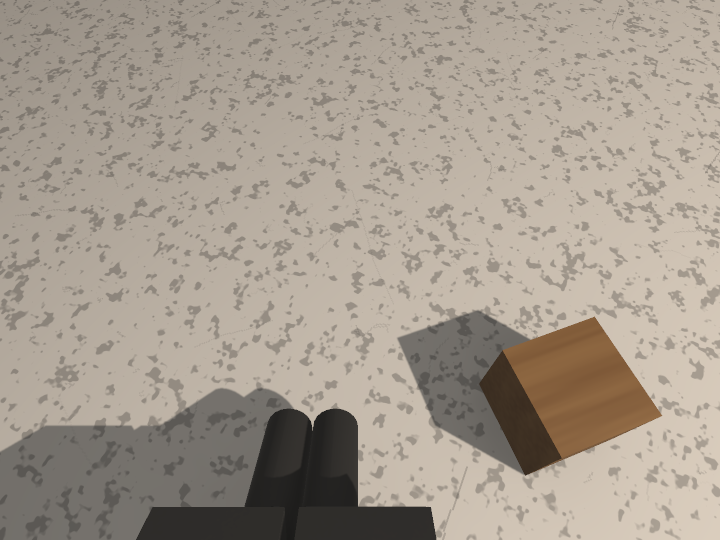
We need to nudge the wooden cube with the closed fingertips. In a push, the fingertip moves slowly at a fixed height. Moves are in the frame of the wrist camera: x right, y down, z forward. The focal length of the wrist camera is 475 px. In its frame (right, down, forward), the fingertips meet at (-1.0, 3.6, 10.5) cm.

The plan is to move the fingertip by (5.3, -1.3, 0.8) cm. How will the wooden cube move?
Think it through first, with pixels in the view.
The push goes from (313, 432) to (537, 369).
In the view, it goes mostly right.
The center of mass is at (559, 397). Projected to the push's height, it's at (566, 392).
The push's line passes above the center of mass.
Pushing right, above the center of mass, turns it clockwise.
Answer: It slides, and turns clockwise by about 20° (seen from above).
